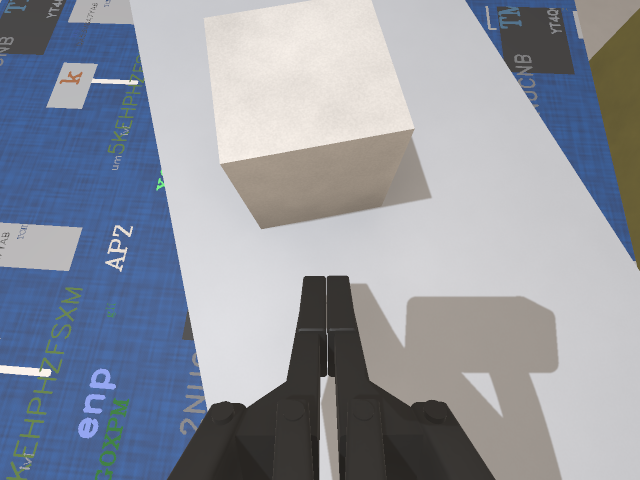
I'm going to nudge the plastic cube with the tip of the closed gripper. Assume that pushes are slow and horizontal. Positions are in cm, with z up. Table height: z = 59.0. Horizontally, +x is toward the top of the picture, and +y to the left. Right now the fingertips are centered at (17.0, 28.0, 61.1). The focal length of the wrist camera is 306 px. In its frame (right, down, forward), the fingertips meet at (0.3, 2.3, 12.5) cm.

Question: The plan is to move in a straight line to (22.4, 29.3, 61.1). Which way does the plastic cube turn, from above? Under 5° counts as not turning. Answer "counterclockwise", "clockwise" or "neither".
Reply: clockwise
